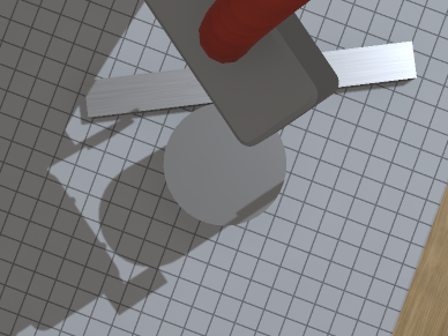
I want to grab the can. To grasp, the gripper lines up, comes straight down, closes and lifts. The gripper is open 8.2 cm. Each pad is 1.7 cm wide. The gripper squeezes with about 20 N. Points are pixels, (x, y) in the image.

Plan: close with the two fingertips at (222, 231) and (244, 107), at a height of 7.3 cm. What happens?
It's held firmly, and lifts cleanly.
